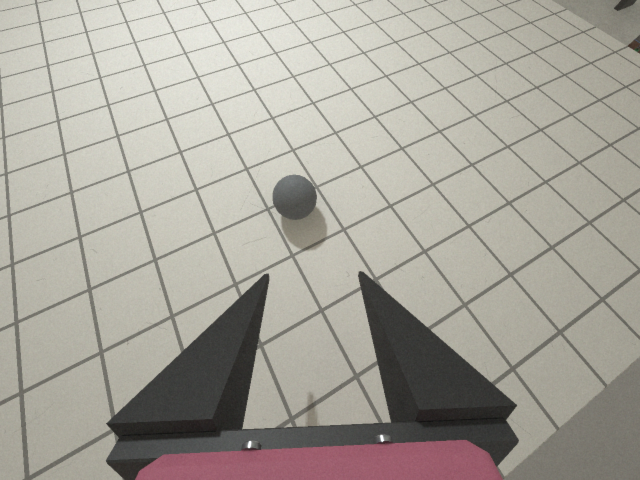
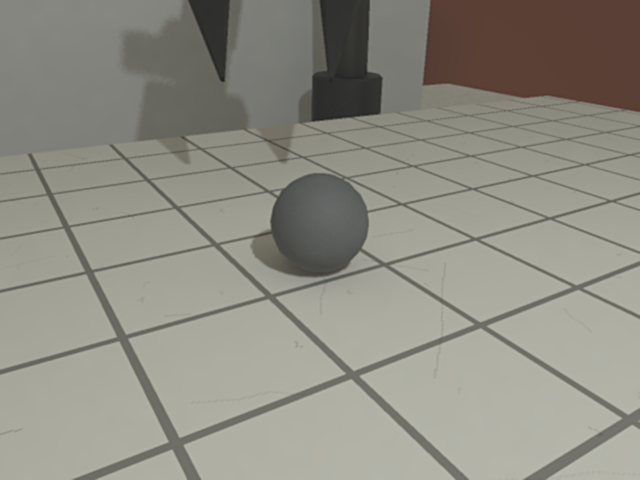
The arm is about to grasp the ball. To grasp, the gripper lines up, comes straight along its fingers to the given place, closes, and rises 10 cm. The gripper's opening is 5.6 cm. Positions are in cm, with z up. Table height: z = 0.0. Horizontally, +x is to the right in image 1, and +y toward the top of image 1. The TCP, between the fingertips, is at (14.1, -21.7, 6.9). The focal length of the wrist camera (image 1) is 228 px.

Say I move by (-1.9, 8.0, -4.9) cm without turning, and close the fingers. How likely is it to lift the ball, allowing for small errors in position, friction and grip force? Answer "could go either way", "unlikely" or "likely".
likely

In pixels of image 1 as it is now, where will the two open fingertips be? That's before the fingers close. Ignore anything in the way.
(265, 204) and (324, 203)
